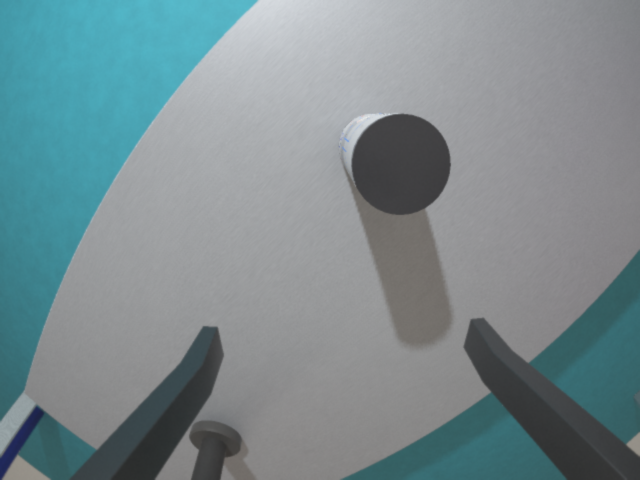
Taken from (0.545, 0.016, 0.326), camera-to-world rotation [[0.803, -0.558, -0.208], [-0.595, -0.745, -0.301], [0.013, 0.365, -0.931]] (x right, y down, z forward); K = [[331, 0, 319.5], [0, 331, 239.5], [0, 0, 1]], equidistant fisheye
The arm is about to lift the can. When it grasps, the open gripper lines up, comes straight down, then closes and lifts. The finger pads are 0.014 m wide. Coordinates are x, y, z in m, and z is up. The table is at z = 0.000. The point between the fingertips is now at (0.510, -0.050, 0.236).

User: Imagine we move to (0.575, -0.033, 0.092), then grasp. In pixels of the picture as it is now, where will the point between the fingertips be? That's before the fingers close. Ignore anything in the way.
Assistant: (389, 147)

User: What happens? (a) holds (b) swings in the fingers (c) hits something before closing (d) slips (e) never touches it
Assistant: a
